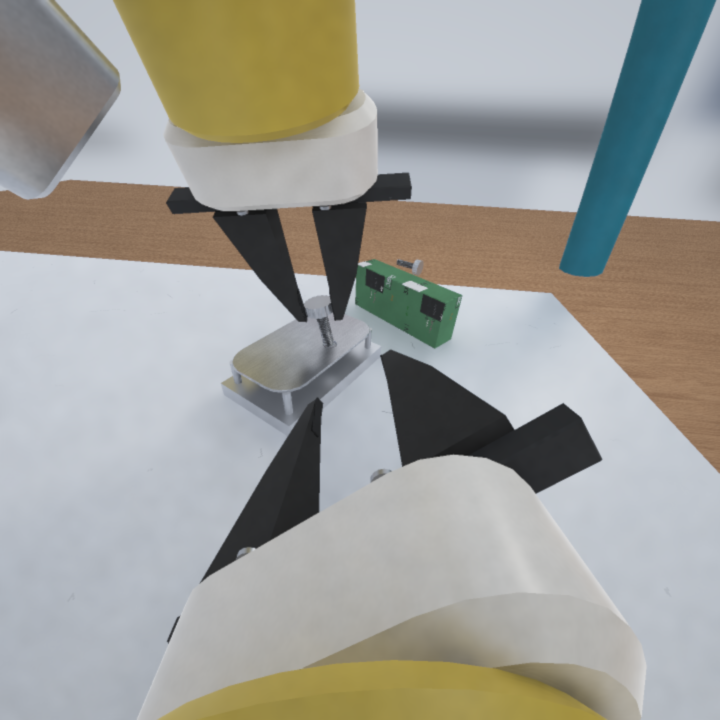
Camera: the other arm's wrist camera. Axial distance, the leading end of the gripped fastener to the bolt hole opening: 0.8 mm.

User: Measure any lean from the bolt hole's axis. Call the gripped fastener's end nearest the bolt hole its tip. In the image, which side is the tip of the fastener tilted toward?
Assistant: Right
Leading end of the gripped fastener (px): [329, 344]
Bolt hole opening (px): [330, 344]
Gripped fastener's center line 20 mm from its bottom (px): [322, 320]
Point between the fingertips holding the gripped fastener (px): [321, 319]
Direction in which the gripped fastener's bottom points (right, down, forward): [0.15, 0.78, 0.60]
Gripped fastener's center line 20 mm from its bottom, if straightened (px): [328, 319]
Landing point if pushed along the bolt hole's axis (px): [329, 345]
